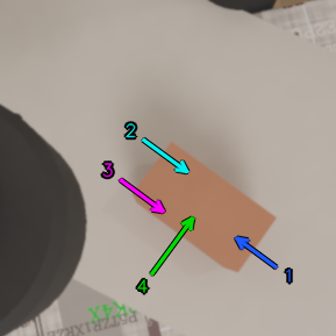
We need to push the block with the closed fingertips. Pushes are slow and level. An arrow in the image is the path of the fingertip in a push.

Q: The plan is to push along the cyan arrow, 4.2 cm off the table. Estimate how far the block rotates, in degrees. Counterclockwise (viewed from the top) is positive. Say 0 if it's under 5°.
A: -6
